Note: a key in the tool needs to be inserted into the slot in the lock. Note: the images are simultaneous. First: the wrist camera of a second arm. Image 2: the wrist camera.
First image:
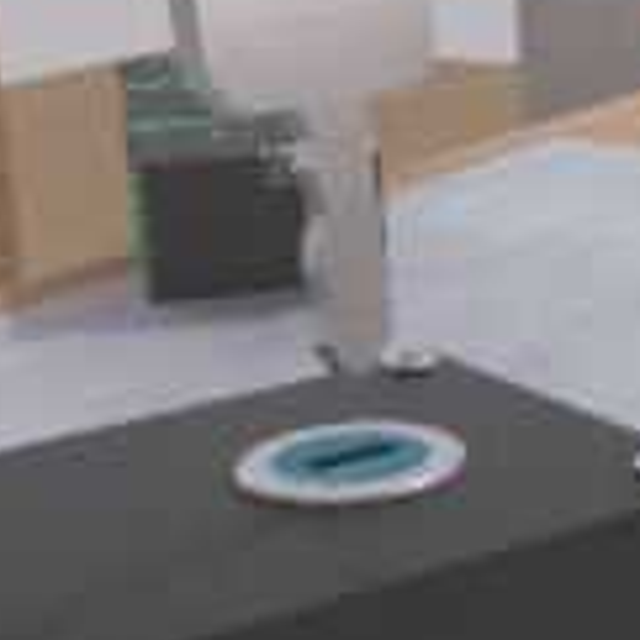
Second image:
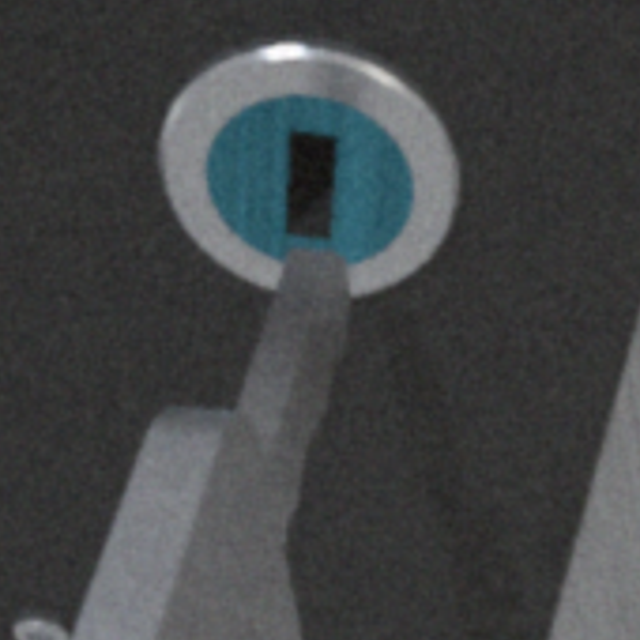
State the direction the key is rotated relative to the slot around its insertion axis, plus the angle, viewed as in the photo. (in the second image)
counterclockwise, 10°
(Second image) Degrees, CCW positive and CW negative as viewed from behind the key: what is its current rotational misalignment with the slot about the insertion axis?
10°
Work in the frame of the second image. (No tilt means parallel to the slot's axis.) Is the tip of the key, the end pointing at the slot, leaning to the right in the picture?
Yes
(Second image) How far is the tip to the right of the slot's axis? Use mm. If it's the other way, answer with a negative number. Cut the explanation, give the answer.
+1.6
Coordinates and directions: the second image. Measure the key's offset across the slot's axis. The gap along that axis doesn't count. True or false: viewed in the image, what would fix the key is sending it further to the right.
False
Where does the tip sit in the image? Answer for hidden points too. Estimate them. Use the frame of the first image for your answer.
(352, 372)
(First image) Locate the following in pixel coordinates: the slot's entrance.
(351, 457)
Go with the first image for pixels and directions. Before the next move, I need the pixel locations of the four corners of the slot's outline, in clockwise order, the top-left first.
(299, 463), (384, 442), (402, 450), (316, 472)
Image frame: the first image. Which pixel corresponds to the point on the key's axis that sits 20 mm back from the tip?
(323, 144)
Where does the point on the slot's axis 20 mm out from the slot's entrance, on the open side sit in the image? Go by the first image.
(332, 239)
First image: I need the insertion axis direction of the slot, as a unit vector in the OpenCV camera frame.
[0.03, 0.95, 0.31]
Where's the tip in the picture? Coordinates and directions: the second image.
(327, 273)
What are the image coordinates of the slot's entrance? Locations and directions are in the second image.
(310, 186)
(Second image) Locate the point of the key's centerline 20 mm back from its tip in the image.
(262, 490)
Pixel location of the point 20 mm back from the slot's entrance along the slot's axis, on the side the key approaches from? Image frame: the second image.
(290, 399)
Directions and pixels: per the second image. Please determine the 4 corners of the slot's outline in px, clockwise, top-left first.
(289, 128), (337, 135), (331, 240), (285, 234)
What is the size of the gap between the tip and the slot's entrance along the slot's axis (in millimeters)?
8.3
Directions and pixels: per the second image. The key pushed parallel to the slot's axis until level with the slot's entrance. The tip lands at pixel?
(334, 189)
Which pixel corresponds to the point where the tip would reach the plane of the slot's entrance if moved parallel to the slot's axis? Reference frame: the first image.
(359, 461)
